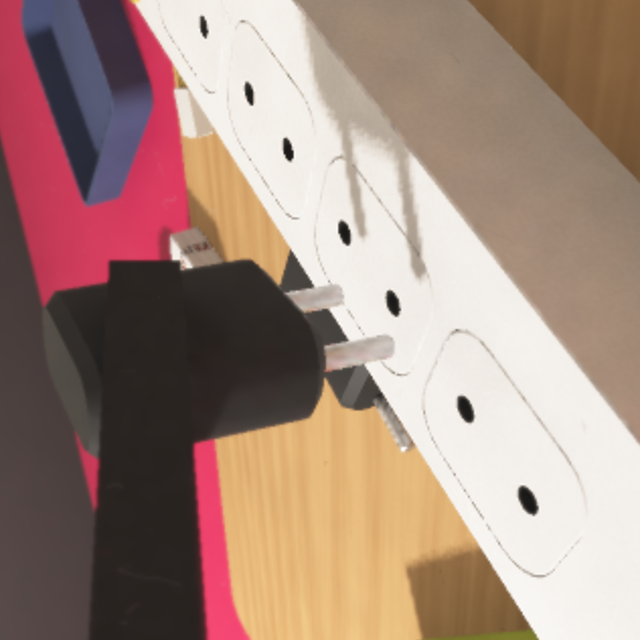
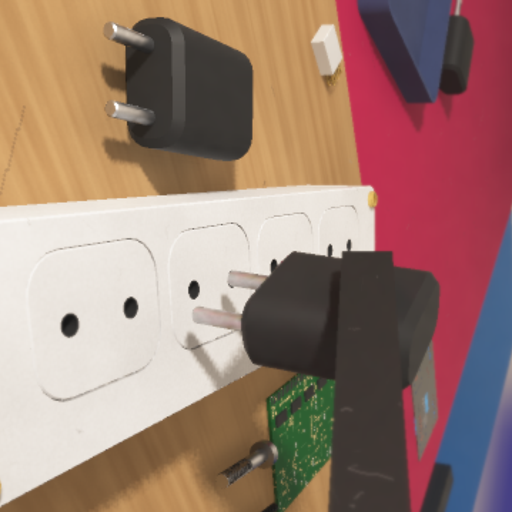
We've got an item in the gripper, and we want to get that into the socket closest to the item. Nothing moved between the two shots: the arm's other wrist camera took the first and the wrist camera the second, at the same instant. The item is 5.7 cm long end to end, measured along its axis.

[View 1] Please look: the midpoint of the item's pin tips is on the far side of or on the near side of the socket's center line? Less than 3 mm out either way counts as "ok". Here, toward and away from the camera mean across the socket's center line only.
near side
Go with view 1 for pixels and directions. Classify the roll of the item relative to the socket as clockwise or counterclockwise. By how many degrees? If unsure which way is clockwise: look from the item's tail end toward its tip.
counterclockwise, 20°
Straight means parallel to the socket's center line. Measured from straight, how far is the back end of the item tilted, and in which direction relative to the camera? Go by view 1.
2°, toward the camera
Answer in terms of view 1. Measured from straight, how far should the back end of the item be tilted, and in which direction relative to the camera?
2°, away from the camera
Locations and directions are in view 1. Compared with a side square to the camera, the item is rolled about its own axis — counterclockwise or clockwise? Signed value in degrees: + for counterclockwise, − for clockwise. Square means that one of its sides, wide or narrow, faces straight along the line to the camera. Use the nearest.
-35
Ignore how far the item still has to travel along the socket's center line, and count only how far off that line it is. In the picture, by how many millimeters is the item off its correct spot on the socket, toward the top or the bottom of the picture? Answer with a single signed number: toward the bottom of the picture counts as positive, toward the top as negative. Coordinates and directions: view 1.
+9 mm
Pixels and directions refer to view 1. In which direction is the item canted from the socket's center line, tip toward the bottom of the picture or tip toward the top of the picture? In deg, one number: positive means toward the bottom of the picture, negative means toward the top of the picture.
+7
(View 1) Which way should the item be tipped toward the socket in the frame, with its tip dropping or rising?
rising
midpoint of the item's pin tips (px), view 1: [364, 319]
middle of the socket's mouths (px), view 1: [368, 267]
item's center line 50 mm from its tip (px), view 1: [103, 369]
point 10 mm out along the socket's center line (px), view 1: [321, 281]
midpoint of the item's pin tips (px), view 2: [213, 295]
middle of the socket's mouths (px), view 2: [214, 284]
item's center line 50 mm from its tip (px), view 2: [398, 327]
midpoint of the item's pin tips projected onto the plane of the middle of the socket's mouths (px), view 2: [190, 293]
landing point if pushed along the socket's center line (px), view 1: [398, 307]
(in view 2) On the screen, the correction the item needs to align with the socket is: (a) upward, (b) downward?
(a) upward
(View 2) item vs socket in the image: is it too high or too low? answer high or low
low
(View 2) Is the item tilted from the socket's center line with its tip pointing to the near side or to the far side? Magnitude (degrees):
near side, 5°
